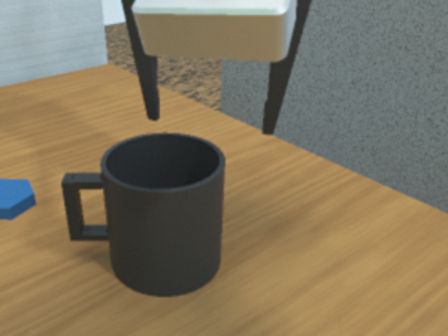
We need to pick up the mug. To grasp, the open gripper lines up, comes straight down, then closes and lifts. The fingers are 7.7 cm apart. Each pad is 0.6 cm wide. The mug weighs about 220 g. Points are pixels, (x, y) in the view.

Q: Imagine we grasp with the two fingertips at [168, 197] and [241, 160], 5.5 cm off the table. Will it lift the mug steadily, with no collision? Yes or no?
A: Yes
